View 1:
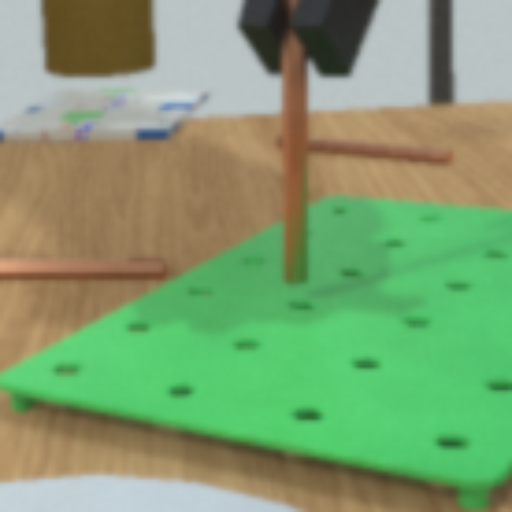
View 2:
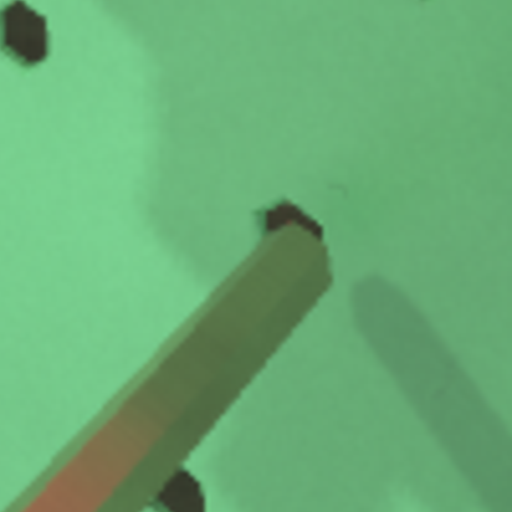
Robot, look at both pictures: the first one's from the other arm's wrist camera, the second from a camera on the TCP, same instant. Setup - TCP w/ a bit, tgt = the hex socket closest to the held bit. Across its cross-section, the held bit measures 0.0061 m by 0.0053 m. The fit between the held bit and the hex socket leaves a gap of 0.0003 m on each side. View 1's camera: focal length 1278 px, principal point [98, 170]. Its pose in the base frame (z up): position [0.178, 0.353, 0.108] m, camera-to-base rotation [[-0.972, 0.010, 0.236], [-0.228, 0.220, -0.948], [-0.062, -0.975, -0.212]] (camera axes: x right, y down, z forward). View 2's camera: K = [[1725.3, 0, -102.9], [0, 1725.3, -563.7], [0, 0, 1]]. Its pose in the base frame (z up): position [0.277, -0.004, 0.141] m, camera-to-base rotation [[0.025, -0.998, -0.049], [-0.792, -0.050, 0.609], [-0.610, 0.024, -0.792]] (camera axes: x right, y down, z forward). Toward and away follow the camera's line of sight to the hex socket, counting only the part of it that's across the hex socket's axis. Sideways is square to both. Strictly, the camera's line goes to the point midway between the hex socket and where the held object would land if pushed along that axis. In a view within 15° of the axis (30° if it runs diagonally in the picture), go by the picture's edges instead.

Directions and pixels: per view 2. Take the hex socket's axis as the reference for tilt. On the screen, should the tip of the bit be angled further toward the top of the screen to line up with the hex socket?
No
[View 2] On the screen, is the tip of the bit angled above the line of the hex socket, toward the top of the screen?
Yes
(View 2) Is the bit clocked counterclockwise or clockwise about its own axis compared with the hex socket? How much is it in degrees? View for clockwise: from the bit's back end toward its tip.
0°
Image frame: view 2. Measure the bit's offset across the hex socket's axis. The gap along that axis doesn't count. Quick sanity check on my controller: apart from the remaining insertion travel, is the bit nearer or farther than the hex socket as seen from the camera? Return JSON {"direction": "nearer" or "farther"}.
{"direction": "nearer"}
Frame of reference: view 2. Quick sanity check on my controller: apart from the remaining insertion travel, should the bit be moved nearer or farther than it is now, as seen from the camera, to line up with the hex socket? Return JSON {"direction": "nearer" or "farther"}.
{"direction": "farther"}
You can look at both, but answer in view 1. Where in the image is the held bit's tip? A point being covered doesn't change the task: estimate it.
[295, 282]
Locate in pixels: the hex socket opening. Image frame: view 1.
[303, 305]
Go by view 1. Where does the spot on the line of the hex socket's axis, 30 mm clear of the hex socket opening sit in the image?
[299, 185]
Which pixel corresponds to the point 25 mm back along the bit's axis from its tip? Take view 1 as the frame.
[295, 182]
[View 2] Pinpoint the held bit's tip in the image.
[300, 257]
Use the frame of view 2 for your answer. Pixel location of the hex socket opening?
[289, 242]
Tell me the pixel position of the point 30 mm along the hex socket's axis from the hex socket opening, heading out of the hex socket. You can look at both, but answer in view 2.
[105, 410]
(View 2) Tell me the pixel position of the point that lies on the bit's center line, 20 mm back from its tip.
[191, 379]
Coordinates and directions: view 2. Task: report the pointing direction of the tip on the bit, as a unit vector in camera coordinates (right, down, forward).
[0.58, -0.05, 0.81]
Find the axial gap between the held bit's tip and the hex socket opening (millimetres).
5 mm
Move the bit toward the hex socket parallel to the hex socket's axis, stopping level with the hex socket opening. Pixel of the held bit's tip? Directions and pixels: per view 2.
[325, 233]
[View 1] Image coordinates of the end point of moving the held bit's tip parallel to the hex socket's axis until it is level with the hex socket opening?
[296, 300]
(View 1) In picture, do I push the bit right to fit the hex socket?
Yes
